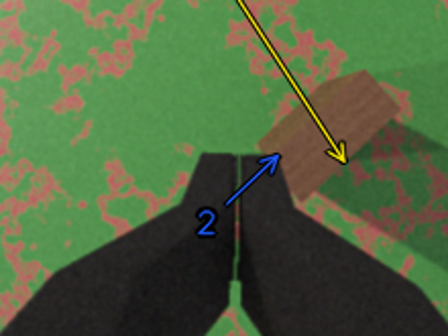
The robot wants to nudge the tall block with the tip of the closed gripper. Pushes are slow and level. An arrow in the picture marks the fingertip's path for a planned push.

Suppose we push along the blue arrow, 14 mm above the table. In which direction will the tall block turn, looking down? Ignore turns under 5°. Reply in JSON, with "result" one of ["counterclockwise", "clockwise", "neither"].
{"result": "neither"}
